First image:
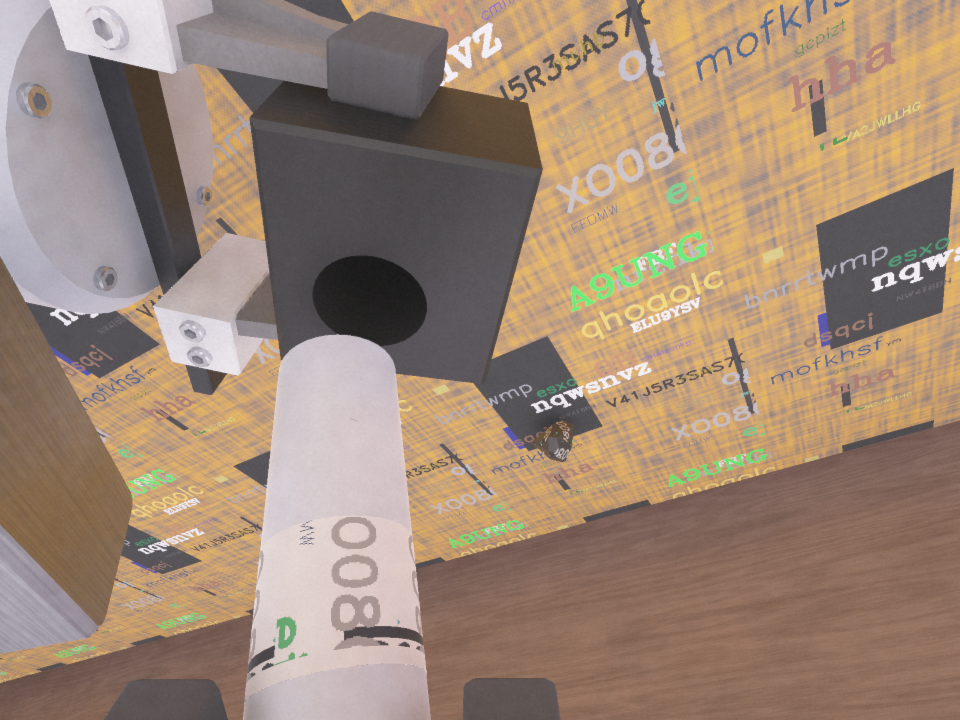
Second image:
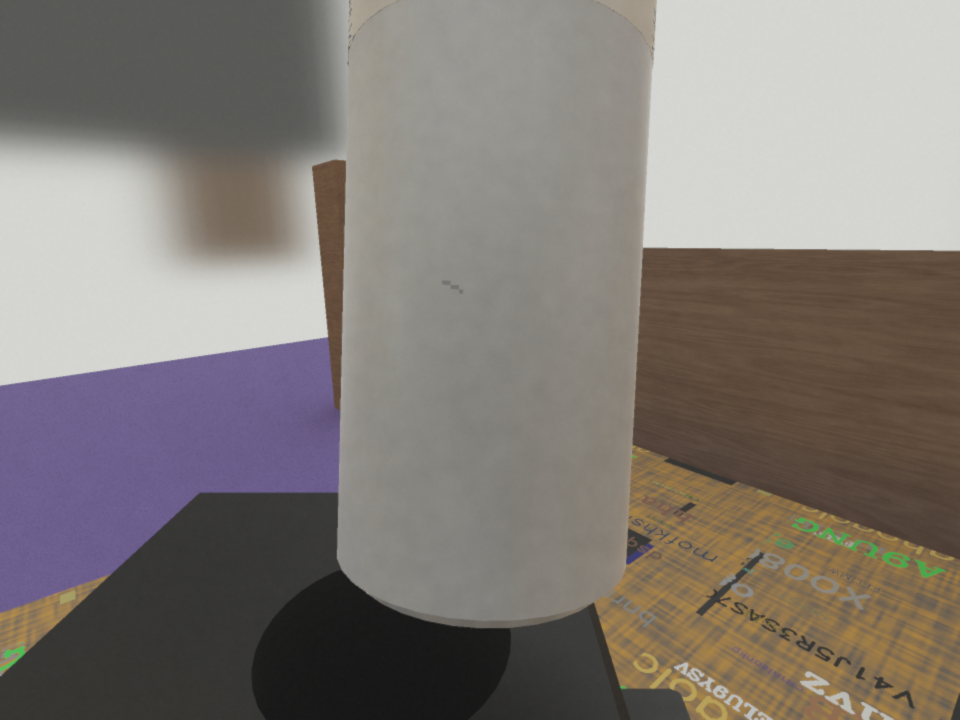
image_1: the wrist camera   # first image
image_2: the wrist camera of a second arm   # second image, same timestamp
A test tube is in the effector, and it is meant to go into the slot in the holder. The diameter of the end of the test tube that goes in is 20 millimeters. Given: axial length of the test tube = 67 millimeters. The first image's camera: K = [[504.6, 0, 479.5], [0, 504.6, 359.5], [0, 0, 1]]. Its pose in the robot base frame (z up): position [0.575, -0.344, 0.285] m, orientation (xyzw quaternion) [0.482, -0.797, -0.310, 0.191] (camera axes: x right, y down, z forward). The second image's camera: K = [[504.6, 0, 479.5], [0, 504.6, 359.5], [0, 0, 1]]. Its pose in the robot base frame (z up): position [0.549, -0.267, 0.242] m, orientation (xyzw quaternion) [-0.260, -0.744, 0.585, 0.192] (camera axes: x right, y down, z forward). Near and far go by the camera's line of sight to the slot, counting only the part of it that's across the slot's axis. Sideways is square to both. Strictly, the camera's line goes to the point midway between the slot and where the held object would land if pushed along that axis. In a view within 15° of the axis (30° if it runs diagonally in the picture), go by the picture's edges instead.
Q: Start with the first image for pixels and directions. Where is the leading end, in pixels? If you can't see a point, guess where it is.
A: (338, 370)
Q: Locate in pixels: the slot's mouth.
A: (370, 304)
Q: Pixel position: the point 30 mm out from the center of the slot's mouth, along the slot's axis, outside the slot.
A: (338, 433)
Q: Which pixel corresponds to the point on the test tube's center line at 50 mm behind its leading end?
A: (339, 694)
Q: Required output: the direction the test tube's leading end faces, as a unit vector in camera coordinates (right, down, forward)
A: [-0.19, -0.73, 0.66]
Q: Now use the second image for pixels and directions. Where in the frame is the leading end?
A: (480, 555)
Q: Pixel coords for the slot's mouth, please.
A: (386, 634)
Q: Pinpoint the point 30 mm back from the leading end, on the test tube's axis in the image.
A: (497, 129)
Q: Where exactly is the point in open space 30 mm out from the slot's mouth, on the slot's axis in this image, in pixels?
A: (367, 273)
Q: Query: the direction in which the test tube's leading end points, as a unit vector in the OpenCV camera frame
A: [-0.04, 1.00, 0.05]
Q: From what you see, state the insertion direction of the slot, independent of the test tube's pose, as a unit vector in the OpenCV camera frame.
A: [0.00, 0.97, 0.24]
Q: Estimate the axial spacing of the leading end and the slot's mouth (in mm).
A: 10.3 mm
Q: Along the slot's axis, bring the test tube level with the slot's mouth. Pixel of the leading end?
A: (480, 672)
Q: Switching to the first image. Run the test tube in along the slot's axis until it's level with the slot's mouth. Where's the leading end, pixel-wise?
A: (349, 333)
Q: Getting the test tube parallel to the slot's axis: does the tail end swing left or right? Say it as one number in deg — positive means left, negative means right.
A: +11
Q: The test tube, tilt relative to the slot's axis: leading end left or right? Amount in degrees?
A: Left, 11°
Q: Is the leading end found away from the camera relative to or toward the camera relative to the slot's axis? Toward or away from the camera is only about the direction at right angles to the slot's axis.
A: Away
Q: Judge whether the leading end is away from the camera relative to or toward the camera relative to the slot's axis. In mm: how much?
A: Away, 8.5 mm
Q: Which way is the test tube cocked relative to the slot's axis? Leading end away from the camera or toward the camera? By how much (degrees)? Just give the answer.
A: 0°
